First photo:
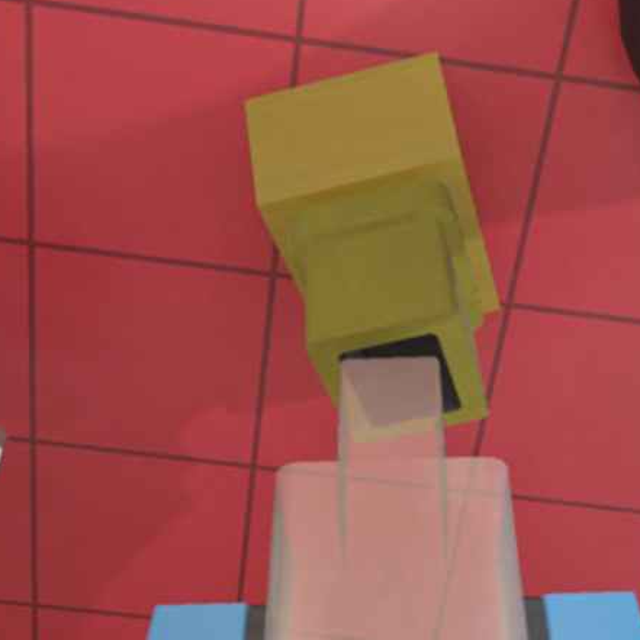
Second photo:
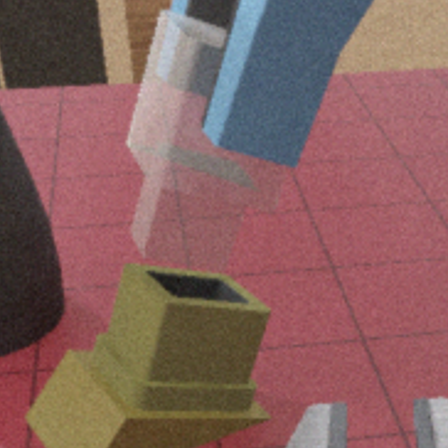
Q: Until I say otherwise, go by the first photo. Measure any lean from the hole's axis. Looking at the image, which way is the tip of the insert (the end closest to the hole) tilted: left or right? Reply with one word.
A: right
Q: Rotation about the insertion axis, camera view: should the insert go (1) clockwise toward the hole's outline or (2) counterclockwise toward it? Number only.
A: 2
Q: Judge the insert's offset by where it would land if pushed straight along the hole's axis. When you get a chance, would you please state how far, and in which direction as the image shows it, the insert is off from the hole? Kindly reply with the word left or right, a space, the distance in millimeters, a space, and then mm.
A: left 1.7 mm
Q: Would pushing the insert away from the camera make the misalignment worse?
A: No
